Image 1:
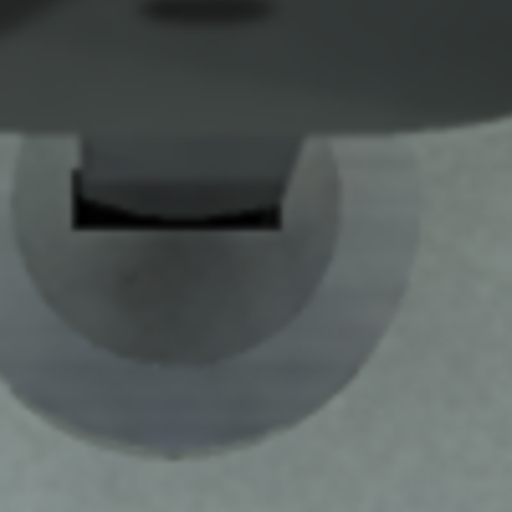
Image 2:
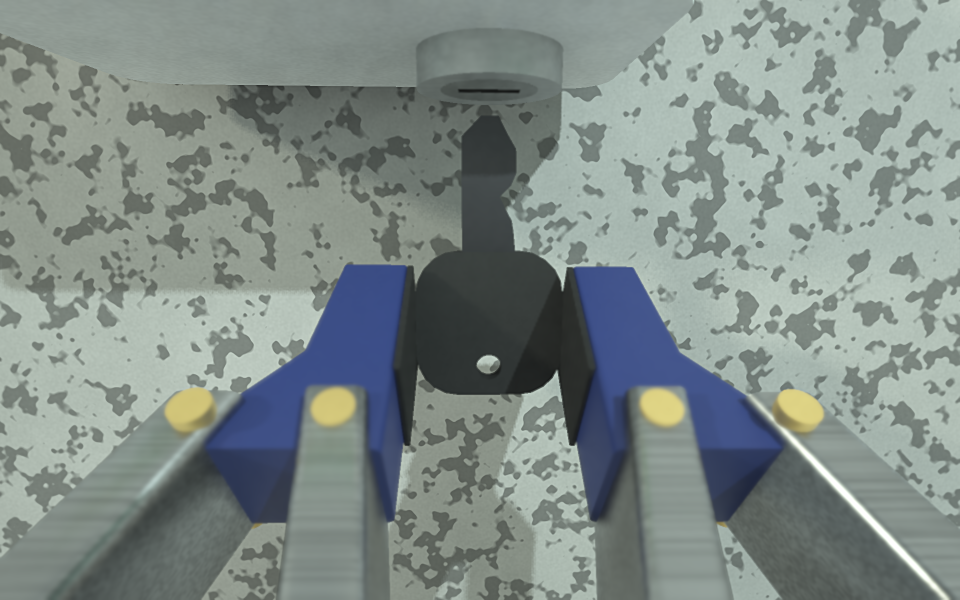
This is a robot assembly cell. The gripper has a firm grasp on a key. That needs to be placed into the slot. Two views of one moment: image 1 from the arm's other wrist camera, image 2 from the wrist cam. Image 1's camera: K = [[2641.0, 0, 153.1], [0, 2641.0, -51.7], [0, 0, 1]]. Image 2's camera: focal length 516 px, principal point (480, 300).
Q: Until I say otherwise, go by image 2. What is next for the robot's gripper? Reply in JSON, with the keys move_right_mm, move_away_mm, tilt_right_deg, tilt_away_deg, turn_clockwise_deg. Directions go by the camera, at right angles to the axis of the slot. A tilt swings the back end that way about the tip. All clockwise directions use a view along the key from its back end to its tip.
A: {"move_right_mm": -0.1, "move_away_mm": 0.3, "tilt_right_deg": 0, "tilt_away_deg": 0, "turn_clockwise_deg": 0}
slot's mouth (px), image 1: (176, 200)
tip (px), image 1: (176, 193)
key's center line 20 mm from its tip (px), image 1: (189, 94)
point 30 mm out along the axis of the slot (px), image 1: (202, 44)
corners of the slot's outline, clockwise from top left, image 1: (71, 169), (281, 170), (281, 231), (71, 230)
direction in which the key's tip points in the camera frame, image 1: [-0.01, 0.26, 0.97]
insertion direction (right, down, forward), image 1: [-0.02, 0.26, 0.96]
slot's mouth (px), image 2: (489, 90)
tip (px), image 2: (489, 116)
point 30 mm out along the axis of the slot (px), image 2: (487, 289)
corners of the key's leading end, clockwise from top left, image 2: (481, 115), (498, 115), (497, 117), (480, 117)
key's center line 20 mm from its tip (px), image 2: (489, 250)
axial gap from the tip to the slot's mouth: 3.7 mm
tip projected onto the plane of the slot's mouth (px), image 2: (489, 90)
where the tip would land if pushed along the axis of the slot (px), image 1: (174, 207)
